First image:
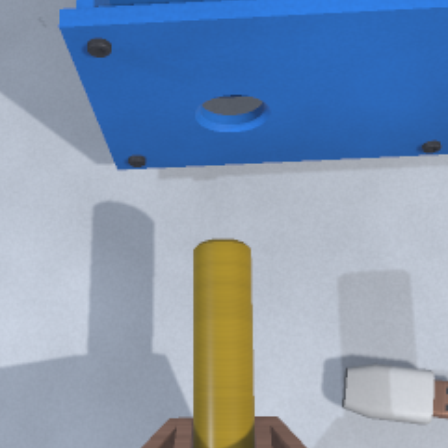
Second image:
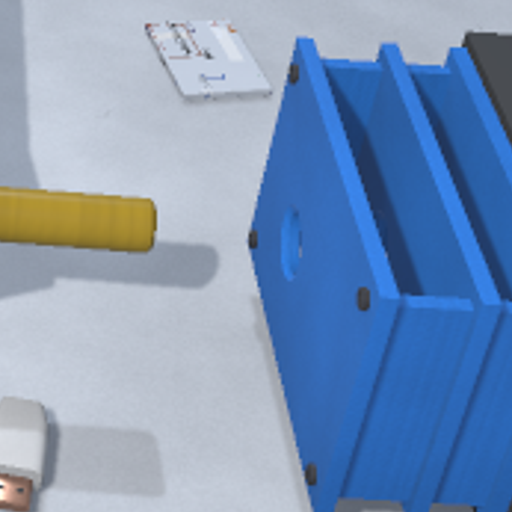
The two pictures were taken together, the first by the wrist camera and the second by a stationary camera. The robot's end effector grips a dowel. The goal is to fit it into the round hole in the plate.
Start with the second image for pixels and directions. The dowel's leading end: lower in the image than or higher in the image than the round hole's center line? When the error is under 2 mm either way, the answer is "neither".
neither

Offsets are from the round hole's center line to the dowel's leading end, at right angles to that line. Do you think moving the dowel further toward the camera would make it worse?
No

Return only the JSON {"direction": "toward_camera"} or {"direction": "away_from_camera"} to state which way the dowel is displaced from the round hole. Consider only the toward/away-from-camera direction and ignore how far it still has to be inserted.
{"direction": "away_from_camera"}
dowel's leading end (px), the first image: (222, 246)
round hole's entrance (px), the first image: (232, 114)
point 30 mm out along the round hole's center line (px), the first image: (239, 254)
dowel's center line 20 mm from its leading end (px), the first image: (223, 347)
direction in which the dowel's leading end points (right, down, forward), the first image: [-0.01, -0.97, 0.25]
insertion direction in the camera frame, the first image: [-0.04, -0.97, 0.25]
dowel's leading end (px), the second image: (152, 226)
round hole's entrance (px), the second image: (290, 242)
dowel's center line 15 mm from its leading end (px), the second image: (79, 220)
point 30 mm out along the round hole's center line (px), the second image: (144, 233)
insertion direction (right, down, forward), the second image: [1.00, 0.06, 0.03]
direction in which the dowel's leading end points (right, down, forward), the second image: [1.00, 0.08, 0.01]
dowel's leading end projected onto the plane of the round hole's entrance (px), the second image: (287, 234)
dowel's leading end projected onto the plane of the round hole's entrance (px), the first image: (217, 117)
